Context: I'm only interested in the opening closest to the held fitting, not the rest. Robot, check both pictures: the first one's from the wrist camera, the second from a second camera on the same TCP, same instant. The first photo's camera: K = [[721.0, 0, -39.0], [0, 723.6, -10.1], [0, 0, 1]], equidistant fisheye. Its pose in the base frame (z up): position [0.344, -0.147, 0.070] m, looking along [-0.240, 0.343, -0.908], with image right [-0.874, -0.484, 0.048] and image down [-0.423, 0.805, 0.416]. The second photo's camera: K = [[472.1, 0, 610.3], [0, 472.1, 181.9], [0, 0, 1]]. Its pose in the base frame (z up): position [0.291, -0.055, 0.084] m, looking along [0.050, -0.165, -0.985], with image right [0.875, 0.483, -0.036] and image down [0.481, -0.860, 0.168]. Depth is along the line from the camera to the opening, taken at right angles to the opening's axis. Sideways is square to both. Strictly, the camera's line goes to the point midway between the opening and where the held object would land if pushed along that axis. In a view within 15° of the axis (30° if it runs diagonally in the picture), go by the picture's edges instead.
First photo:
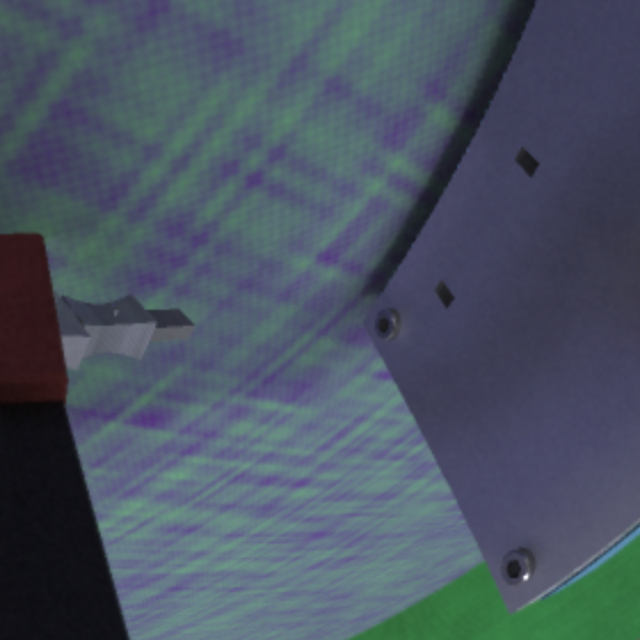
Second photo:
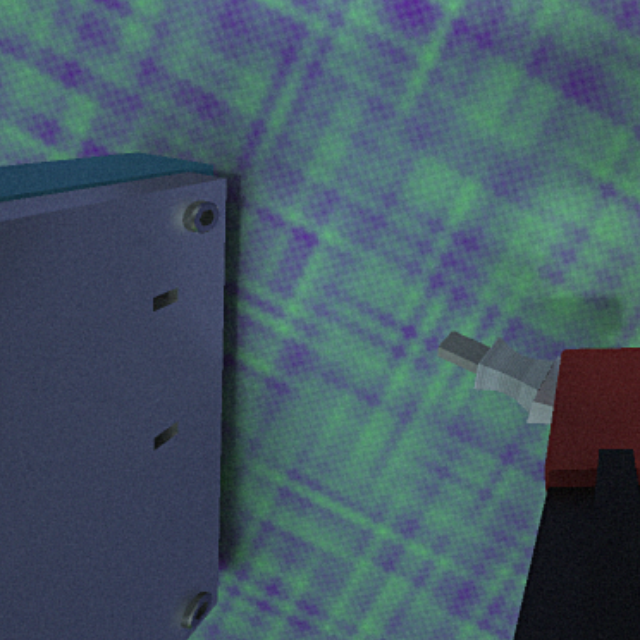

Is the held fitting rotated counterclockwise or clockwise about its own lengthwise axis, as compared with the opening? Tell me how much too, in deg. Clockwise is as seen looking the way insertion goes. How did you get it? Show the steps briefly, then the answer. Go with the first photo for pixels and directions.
Across its tip, its midline runs from (181, 330) to (187, 316)
Matched to the opening, that would run from (180, 328) to (188, 318)
So it's rolled about 15° counterclockwise
So: 15 degrees counterclockwise
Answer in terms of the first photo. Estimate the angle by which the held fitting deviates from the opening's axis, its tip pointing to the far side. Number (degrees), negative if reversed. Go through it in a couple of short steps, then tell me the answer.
If it were straight, the held fitting would be seen about 64° from end-on
It's seen about 50° from end-on
Its back end leans 64 - 50 = 14° to the near side, so its tip points to the far side
So: 14
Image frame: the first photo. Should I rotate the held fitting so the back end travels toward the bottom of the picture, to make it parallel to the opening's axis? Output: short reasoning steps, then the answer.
Tip at (184, 323)
10 mm back along its center line: (117, 327)
If it were straight, that would be at (108, 324)
The difference has a component of 2.9 px toward the bottom of the picture
At about 8.37 px/mm, that's 2.9 / 8.37 = 0.3 mm
Its back end leans asin(0.3 / 10) = 2° that way, so its tip points toward the top of the picture
So: No
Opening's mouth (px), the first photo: (444, 294)
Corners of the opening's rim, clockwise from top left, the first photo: (441, 279), (454, 298), (446, 309), (434, 290)
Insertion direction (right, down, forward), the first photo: [0.99, 0.13, 0.11]
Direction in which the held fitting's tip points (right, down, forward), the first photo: [0.92, 0.19, 0.33]
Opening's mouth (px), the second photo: (166, 299)
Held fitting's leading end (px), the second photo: (444, 342)
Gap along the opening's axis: 44.9 mm
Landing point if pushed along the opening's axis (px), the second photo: (161, 295)
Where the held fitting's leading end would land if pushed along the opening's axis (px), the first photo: (443, 301)
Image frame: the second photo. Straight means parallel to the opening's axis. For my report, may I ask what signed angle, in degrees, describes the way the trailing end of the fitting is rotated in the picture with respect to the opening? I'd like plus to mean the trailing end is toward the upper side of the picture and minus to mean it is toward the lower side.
-13°
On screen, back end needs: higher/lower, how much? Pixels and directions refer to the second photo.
Higher, 13°
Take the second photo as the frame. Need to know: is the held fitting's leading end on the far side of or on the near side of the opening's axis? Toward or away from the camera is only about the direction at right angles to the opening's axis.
Near side
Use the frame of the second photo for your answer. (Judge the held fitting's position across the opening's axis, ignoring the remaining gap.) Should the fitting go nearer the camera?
No
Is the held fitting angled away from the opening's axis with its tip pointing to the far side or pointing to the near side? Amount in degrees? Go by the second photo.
4 degrees to the far side
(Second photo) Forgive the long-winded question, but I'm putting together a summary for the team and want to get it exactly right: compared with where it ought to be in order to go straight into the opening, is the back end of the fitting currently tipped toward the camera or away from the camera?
Toward
